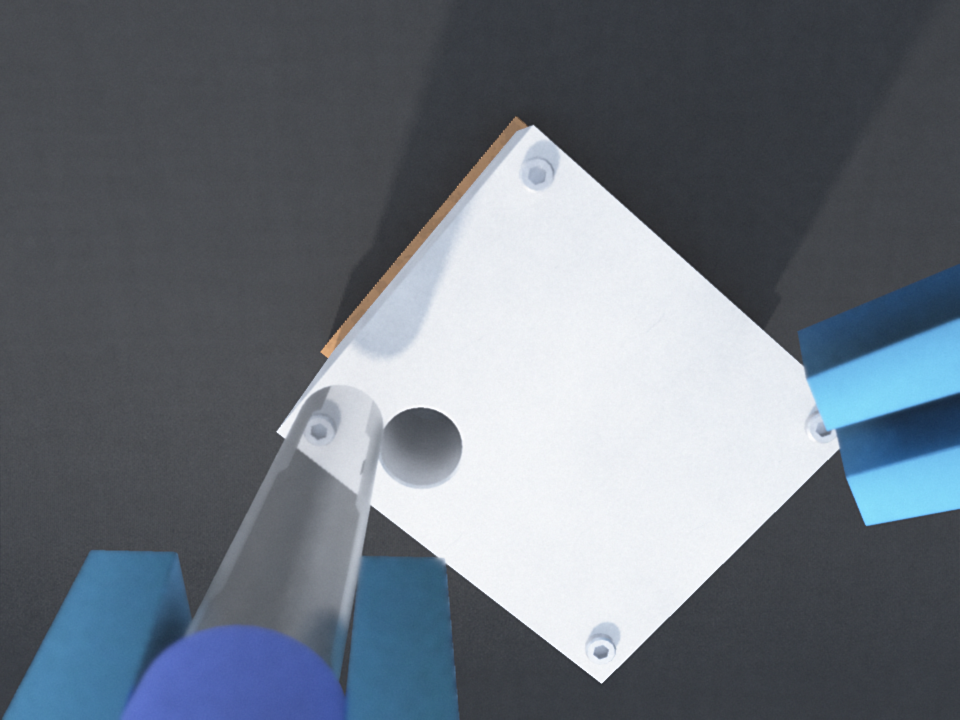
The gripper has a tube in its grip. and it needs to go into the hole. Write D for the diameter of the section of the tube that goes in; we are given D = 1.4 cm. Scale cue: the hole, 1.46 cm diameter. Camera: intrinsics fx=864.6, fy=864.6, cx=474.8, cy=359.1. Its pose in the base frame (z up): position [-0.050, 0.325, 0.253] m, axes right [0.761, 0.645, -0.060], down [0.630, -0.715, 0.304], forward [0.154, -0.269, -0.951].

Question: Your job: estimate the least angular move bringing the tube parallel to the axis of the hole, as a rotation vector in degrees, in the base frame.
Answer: [2, -2, 0]
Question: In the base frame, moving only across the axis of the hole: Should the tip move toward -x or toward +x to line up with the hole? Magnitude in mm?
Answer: +x, 14.1 mm
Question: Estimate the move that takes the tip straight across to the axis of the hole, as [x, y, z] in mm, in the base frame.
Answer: [14.1, 2.5, -0.2]
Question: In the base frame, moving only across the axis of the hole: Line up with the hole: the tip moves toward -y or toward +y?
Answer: +y
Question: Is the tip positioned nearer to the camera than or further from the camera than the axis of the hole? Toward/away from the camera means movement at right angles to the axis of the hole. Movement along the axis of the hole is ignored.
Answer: nearer
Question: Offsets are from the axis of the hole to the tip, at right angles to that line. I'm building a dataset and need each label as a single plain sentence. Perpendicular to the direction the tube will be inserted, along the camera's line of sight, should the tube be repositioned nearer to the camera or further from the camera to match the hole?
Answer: It should be repositioned further from the camera.
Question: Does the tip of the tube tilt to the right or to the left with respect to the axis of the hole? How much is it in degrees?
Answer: left, 3°
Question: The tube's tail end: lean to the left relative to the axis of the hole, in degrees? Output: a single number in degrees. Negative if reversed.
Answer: -3
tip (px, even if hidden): (341, 424)
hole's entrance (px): (421, 447)
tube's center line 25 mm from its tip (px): (321, 482)
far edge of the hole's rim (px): (408, 484)
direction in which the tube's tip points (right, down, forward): [-0.05, -0.24, 0.97]
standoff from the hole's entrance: 8.9 mm
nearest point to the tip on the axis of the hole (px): (417, 465)
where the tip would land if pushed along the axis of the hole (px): (348, 408)
